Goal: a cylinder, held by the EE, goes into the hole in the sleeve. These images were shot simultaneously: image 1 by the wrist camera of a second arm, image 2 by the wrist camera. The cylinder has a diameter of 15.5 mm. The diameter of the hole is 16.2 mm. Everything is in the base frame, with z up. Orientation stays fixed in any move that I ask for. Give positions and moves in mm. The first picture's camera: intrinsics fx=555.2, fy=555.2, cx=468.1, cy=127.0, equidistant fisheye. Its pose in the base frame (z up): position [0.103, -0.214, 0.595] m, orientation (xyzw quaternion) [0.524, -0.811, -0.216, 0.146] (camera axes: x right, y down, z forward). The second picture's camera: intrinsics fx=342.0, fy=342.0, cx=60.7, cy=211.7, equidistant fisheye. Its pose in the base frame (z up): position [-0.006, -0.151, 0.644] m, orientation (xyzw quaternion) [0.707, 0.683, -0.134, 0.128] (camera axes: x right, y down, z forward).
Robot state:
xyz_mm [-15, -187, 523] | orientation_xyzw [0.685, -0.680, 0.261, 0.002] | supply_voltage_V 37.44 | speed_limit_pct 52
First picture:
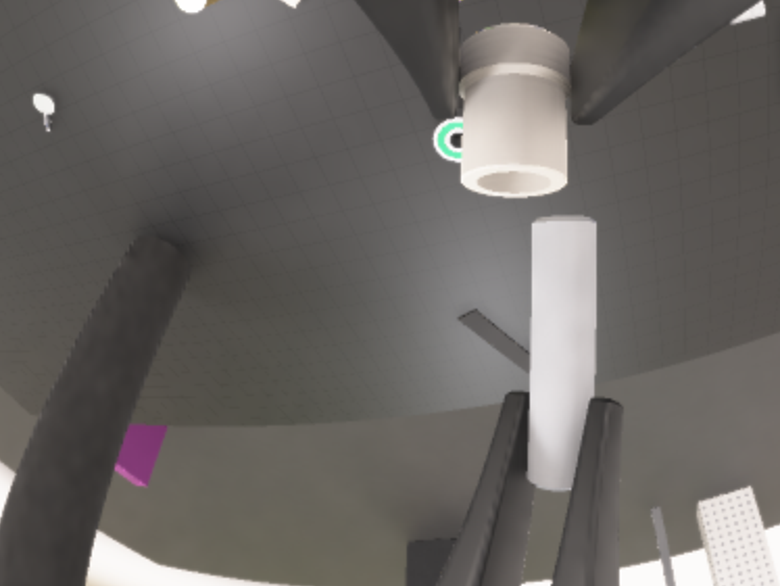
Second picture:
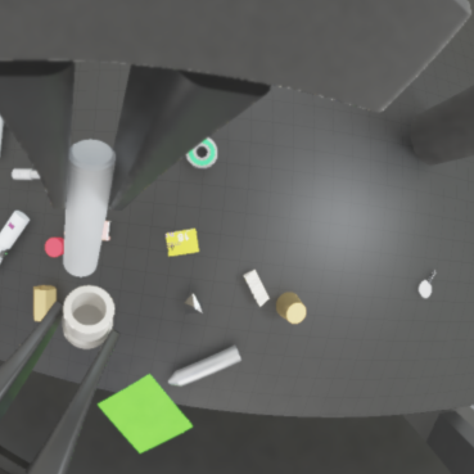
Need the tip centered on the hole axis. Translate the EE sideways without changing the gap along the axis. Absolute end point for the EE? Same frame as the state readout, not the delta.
[3, -180, 532]
